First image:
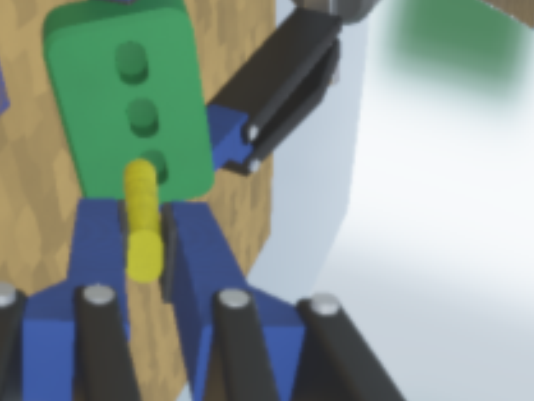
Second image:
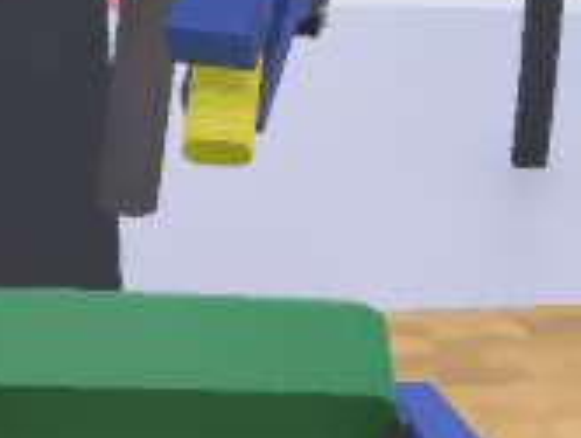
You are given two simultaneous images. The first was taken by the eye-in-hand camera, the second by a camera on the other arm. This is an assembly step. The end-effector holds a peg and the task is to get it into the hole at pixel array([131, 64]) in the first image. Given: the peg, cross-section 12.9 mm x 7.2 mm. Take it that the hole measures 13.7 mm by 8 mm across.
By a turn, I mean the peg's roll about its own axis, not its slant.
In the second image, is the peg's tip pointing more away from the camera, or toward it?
Toward
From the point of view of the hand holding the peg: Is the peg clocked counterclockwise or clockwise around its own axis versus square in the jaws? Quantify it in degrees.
Counterclockwise, 5.3°
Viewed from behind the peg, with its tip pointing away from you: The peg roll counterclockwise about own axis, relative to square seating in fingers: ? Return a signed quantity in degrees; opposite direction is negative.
5.3
